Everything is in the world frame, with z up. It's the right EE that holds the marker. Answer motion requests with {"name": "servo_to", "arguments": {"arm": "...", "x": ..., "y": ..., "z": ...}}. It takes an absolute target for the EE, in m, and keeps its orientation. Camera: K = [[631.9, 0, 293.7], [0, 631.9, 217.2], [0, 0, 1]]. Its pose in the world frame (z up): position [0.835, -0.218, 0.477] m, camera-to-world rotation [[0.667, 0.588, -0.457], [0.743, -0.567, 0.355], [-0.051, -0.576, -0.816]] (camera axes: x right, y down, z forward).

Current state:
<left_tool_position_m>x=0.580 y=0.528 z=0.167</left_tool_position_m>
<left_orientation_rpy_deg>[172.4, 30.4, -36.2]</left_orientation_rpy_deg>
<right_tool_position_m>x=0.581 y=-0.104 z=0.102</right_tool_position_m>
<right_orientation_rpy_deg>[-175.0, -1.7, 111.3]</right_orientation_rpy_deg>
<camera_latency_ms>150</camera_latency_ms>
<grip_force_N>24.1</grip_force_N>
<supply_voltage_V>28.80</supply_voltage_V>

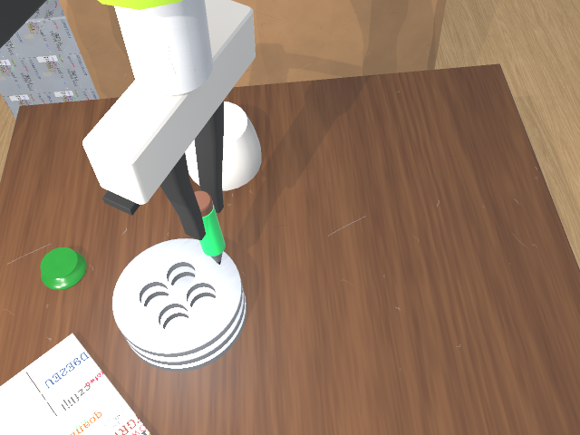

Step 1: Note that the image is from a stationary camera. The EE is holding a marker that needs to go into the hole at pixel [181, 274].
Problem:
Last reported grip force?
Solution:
24.1 N

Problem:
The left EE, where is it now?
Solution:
x=0.580 y=0.528 z=0.167

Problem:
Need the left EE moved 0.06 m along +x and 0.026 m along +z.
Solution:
{"name": "servo_to", "arguments": {"arm": "left", "x": 0.640, "y": 0.528, "z": 0.193}}

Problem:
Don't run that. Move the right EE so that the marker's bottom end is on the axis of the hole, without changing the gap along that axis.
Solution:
{"name": "servo_to", "arguments": {"arm": "right", "x": 0.567, "y": -0.133, "z": 0.102}}
